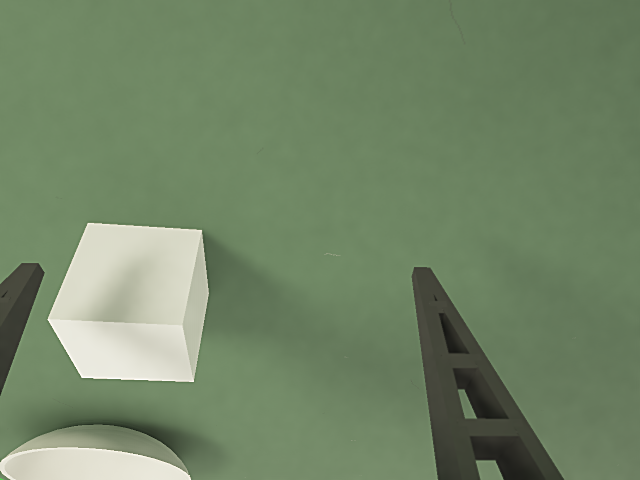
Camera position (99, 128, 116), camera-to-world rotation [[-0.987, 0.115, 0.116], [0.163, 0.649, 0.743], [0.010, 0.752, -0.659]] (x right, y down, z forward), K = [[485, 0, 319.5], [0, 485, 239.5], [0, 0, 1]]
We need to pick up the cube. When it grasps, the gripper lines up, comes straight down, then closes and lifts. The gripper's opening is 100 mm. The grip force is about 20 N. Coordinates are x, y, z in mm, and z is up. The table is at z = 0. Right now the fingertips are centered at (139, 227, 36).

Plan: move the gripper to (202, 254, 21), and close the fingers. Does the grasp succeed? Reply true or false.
true
